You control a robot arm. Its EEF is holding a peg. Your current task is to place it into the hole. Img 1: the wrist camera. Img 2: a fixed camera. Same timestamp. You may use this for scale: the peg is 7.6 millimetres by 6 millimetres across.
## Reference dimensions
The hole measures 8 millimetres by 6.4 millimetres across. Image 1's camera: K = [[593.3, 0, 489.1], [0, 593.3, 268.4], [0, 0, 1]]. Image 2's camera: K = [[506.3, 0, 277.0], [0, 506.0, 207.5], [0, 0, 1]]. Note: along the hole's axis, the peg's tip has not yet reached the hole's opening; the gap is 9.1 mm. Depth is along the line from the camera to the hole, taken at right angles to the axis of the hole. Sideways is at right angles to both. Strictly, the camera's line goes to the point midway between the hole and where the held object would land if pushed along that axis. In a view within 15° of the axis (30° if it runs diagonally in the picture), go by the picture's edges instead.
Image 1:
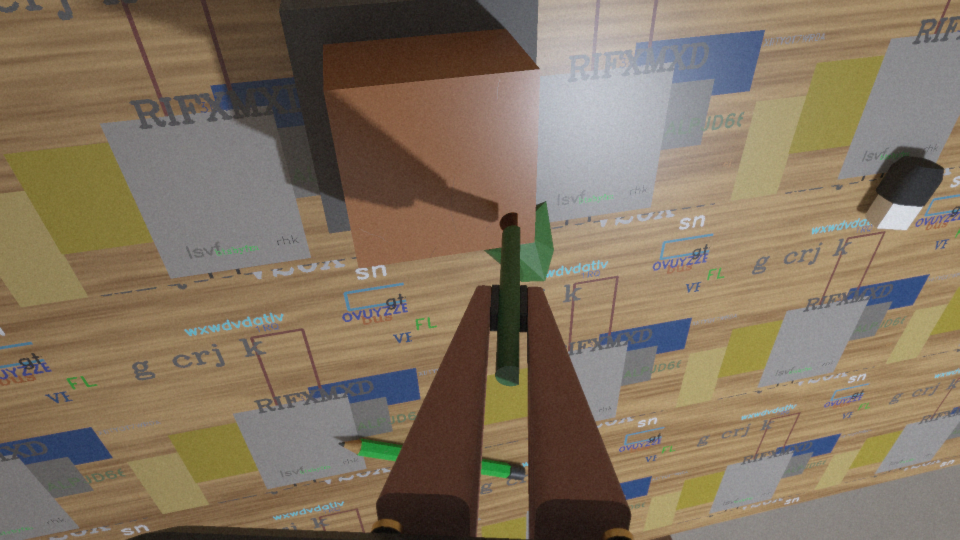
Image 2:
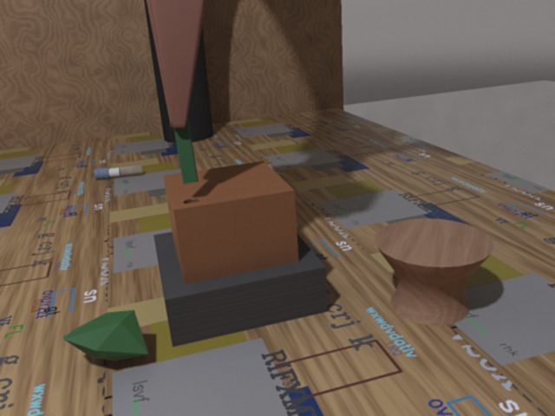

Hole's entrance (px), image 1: (510, 222)
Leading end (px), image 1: (513, 235)
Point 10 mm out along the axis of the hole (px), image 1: (518, 238)
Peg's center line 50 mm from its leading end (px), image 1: (511, 344)
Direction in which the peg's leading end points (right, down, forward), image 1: [0.04, -0.62, 0.78]
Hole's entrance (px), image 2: (191, 201)
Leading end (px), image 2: (191, 182)
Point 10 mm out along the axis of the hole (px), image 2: (188, 182)
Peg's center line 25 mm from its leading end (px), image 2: (182, 133)
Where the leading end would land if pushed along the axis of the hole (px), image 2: (193, 199)
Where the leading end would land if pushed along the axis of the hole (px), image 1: (506, 220)
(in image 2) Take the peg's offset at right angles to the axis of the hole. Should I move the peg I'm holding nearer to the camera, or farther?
I should move it nearer.
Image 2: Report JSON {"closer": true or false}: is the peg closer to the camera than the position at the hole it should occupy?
{"closer": false}
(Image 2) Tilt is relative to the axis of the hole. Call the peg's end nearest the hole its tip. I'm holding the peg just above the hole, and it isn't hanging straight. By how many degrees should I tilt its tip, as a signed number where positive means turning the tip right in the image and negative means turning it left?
-1.8°
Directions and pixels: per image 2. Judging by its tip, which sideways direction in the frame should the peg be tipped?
Left
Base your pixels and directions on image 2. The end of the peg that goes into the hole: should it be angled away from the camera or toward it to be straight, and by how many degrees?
Away from the camera, 15.2°
